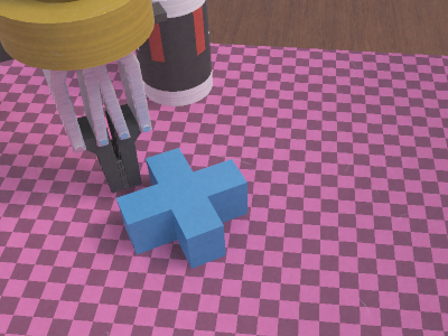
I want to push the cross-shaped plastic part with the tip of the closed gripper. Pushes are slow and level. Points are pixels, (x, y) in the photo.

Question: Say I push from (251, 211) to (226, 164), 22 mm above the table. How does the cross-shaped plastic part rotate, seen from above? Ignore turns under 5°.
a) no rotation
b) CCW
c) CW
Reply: b
